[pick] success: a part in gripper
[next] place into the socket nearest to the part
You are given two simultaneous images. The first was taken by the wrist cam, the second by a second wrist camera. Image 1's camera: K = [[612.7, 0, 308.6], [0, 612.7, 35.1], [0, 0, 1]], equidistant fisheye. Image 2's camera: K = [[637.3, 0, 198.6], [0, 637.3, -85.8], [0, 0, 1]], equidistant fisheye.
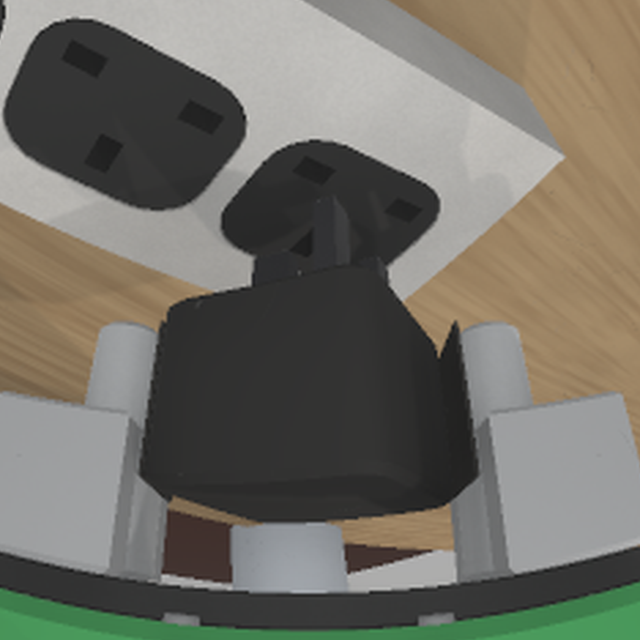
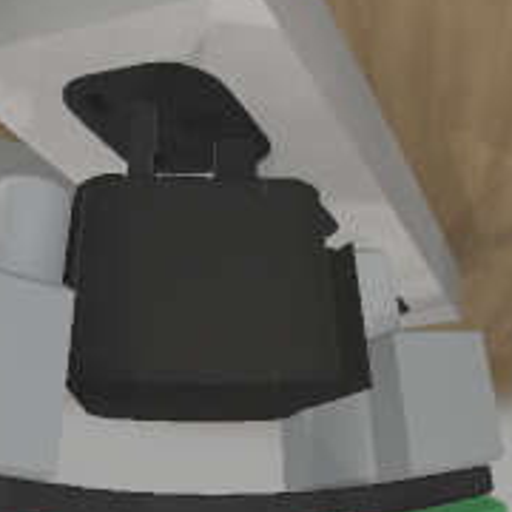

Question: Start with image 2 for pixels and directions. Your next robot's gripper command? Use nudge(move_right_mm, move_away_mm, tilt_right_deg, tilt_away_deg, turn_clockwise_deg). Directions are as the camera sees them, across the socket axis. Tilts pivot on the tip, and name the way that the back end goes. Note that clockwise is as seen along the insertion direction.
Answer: nudge(-5.8, 1.6, -7, 4, -30)
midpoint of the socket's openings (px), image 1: (331, 221)
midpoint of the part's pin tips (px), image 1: (309, 248)
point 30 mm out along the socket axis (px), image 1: (351, 349)
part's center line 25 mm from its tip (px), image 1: (309, 363)
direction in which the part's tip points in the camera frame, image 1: [0.00, -0.59, 0.81]
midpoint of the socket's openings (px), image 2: (168, 127)
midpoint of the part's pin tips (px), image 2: (195, 144)
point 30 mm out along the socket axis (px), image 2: (142, 267)
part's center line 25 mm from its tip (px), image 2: (194, 262)
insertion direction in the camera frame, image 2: [0.12, -0.63, 0.77]
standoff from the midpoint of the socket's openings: 3.8 mm
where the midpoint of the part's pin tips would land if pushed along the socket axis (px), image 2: (197, 128)
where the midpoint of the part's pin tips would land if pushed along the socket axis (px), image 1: (307, 234)
